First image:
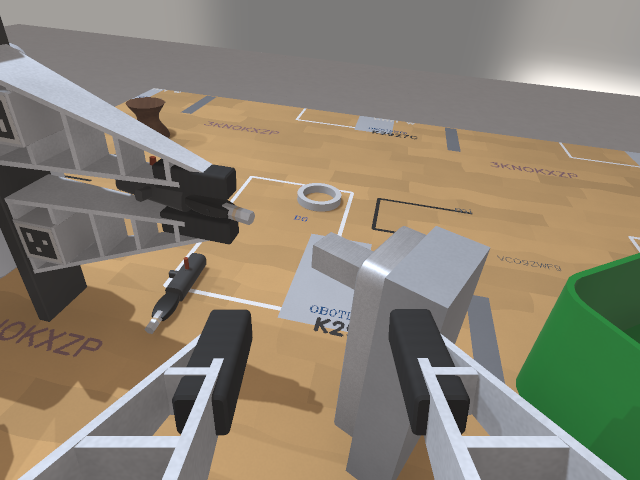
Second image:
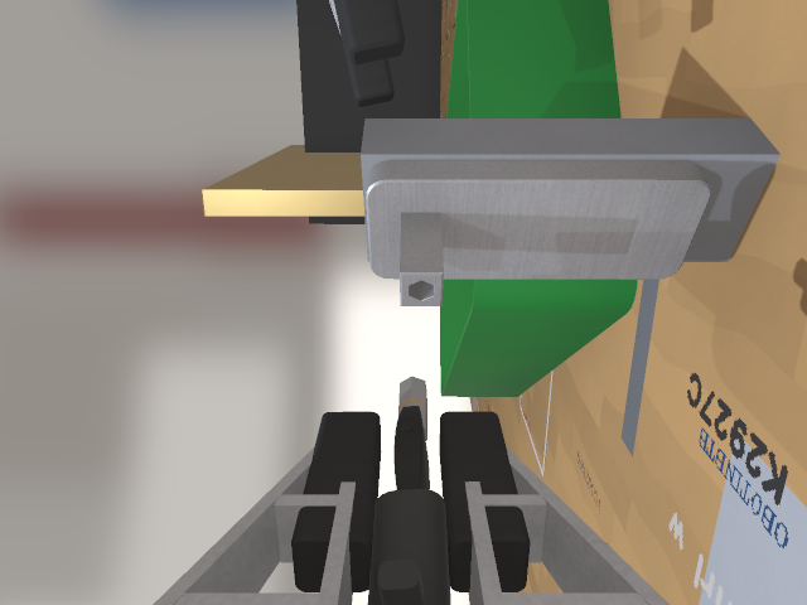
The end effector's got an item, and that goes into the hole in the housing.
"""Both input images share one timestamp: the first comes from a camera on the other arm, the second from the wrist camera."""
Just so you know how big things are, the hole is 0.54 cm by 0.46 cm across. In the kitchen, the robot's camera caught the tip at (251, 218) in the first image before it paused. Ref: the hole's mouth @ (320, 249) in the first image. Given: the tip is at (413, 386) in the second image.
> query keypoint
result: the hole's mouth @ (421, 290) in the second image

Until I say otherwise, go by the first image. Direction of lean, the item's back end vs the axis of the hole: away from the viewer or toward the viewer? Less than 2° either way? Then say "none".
Toward

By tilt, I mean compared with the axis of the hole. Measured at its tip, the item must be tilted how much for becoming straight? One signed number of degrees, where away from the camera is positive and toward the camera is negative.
-9°

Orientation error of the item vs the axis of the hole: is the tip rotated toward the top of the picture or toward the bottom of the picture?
Up

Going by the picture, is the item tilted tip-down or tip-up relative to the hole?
tip-up

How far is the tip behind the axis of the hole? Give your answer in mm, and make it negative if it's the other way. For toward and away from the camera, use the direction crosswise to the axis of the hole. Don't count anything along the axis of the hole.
-3.3

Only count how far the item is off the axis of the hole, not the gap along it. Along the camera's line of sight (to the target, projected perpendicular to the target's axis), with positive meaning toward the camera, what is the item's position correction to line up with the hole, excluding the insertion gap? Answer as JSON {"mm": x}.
{"mm": -3.3}

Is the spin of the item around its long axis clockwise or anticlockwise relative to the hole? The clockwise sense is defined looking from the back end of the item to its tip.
Anticlockwise

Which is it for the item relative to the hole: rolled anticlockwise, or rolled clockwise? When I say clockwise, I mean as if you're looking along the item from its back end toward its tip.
Anticlockwise
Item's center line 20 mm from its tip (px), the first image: (199, 201)
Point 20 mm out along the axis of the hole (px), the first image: (269, 224)
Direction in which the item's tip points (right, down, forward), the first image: [0.91, 0.29, -0.31]
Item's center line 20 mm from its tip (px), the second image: (412, 489)
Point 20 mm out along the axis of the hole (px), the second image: (422, 373)
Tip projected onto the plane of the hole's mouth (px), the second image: (413, 279)
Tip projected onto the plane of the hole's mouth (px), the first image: (314, 249)

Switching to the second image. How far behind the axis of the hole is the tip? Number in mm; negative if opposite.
-3.1
